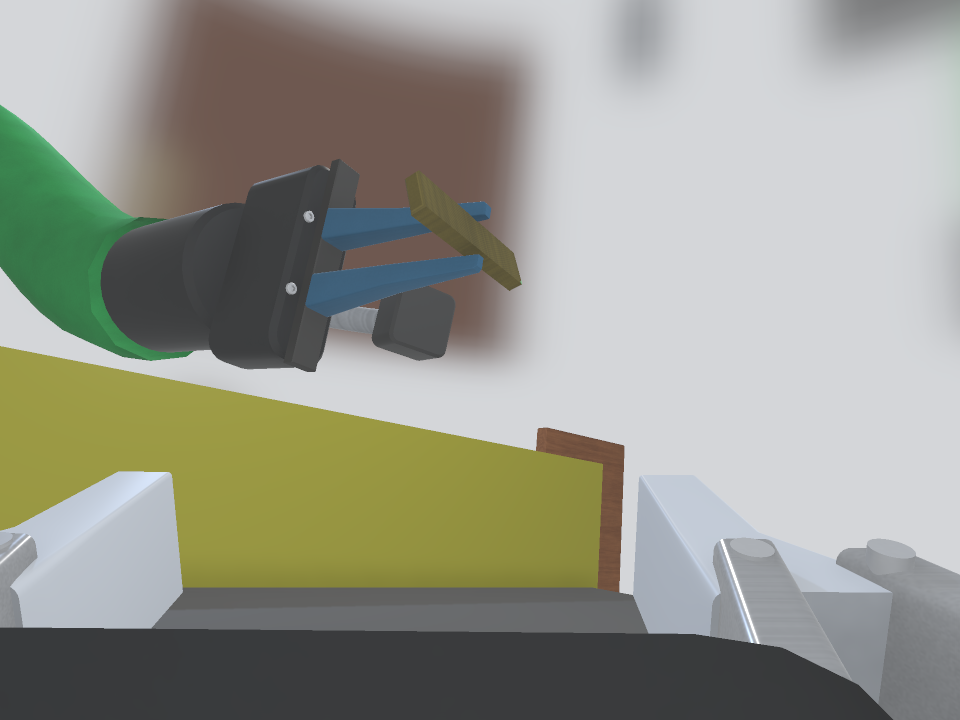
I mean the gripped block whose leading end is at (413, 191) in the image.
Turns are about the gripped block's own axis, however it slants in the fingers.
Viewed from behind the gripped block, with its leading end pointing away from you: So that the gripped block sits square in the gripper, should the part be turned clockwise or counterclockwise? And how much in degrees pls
Counterclockwise, 22°
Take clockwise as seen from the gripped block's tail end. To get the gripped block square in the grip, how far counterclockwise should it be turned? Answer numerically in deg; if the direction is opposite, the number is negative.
22
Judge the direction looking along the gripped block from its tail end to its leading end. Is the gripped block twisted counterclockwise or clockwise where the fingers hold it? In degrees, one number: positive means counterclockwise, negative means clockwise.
-22
